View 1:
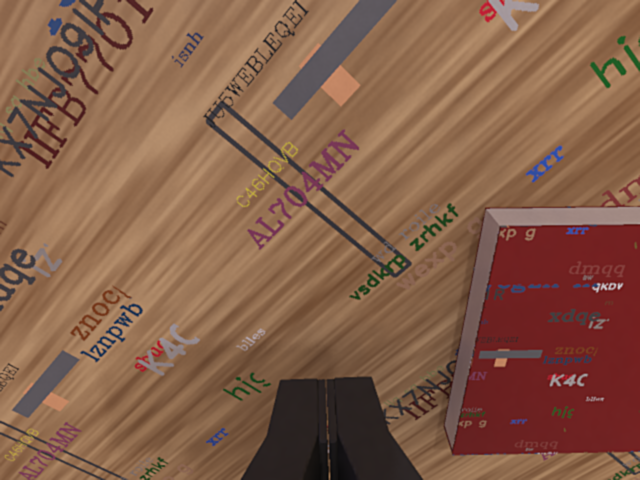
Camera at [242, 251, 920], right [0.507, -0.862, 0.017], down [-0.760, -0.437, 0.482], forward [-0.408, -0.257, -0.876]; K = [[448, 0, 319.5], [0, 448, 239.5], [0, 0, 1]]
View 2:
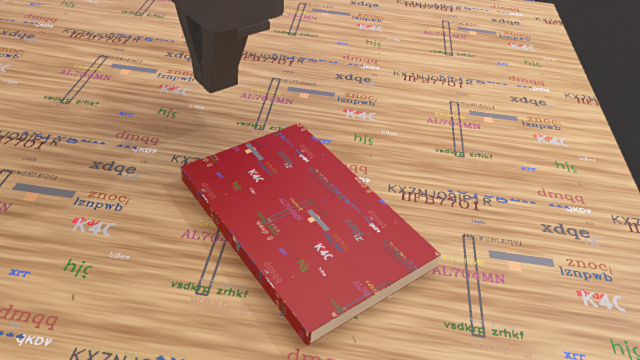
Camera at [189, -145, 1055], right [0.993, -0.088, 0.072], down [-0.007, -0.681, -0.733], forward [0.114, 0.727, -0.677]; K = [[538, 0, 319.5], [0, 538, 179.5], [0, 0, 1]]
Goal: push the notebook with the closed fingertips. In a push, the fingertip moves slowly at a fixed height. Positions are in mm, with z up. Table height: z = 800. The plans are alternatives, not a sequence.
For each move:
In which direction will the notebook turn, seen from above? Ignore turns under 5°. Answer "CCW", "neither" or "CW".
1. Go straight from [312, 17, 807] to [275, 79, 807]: CCW
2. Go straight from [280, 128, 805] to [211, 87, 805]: neither
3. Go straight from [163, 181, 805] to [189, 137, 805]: neither
